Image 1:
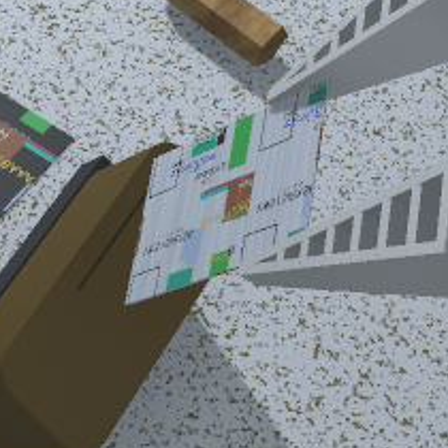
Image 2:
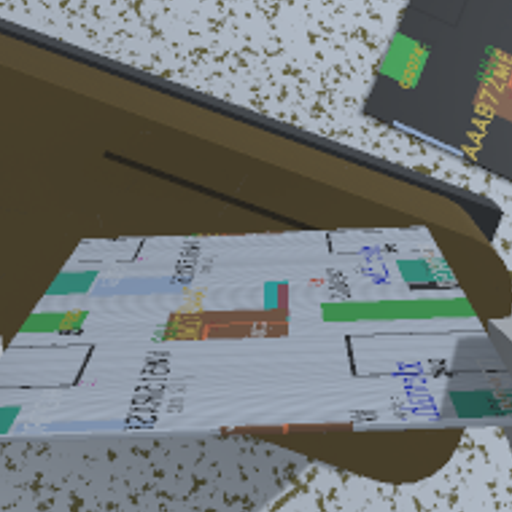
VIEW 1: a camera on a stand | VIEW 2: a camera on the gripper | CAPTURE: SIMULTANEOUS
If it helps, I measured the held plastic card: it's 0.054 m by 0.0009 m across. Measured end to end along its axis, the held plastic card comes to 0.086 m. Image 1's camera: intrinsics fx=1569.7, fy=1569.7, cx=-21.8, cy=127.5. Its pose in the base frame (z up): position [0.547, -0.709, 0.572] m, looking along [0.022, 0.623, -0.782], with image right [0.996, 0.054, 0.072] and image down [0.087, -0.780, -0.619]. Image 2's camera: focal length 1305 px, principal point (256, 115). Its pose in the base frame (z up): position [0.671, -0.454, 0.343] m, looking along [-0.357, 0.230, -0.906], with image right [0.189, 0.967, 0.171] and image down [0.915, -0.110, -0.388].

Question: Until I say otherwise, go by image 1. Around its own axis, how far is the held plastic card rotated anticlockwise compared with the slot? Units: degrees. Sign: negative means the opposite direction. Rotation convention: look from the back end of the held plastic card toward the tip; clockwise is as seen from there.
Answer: 23
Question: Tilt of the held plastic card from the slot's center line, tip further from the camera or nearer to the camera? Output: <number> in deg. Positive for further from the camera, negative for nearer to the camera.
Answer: 0
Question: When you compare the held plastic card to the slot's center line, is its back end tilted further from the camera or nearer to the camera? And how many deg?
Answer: 0 deg
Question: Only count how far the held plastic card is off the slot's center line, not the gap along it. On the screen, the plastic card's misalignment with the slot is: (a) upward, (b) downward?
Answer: (b) downward
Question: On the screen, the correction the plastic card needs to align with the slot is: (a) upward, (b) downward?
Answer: (a) upward
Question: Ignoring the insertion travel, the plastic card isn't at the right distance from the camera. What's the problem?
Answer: It's too far from the camera.
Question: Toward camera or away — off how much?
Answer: 1.0 mm away from the camera.
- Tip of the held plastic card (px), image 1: (140, 230)
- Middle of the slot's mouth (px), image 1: (118, 233)
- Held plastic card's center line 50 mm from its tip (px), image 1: (237, 192)
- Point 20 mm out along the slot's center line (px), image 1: (153, 219)
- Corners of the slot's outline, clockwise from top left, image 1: (153, 181), (155, 183), (80, 289), (78, 286)
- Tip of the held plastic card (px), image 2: (253, 235)
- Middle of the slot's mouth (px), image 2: (259, 210)
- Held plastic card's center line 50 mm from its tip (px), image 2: (247, 323)
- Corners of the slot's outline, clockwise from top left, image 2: (111, 152), (408, 261), (405, 267), (109, 159)
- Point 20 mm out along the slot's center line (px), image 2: (257, 235)
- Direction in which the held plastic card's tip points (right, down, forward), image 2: [0.01, -0.12, 0.99]
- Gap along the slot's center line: 10.3 mm
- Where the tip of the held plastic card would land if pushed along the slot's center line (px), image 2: (254, 222)
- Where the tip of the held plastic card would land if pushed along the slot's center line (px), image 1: (122, 237)
